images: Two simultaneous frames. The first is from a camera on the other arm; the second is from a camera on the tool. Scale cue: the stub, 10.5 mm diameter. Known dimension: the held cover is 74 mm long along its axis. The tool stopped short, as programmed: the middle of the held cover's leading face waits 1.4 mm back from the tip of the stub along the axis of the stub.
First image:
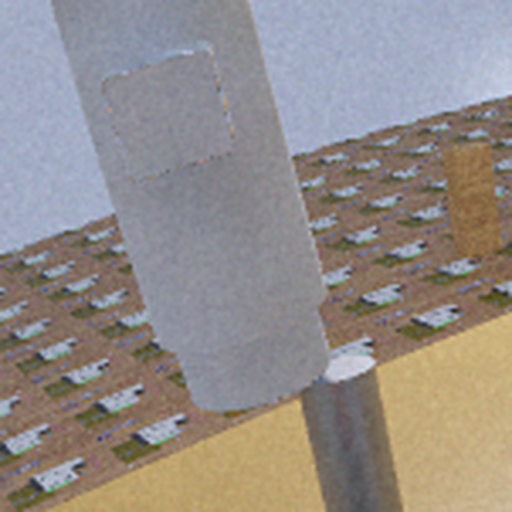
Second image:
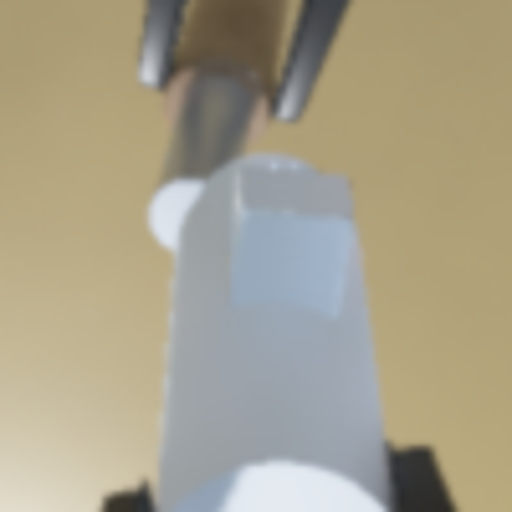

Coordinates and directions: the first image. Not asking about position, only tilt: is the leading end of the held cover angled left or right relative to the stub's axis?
right
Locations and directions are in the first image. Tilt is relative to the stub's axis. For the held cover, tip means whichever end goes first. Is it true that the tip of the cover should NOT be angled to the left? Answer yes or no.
no
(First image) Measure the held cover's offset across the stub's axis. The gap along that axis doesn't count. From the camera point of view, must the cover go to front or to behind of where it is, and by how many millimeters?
To behind, 1.6 mm
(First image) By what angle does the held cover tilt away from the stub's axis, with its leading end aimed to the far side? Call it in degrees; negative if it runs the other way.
4
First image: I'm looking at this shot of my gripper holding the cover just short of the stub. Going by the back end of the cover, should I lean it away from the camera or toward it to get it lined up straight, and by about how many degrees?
Away from the camera, 4°
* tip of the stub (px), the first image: (334, 369)
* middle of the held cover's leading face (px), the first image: (261, 378)
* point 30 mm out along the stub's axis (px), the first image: (289, 142)
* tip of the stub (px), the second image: (191, 217)
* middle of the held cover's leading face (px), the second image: (266, 221)
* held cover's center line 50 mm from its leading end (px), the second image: (272, 427)
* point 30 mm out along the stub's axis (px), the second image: (163, 344)
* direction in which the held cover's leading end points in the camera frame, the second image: [-0.10, -0.51, 0.85]
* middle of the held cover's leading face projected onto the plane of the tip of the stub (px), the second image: (267, 216)
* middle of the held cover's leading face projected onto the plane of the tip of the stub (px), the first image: (264, 388)
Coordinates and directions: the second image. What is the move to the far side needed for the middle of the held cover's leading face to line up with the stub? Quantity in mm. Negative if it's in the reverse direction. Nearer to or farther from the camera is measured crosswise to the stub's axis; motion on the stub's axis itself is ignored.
2.2
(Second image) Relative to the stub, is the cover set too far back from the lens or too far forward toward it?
Too far forward toward the lens, 2.2 mm.
